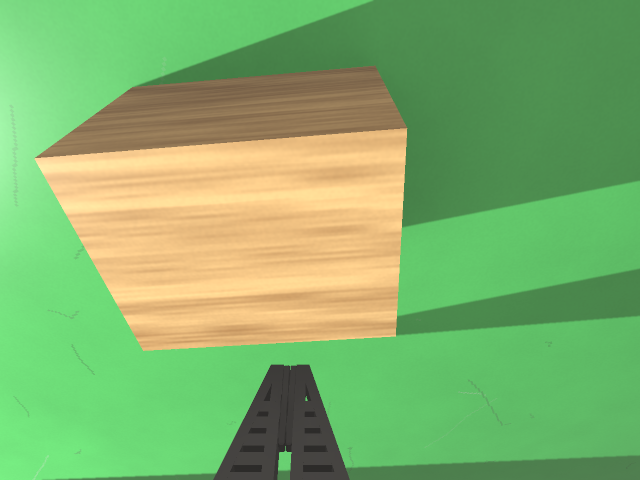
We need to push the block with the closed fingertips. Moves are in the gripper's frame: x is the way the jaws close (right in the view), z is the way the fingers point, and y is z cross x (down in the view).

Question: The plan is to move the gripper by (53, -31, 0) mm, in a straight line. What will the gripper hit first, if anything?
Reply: Nothing

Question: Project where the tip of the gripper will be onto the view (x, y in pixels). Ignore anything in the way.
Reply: (469, 305)
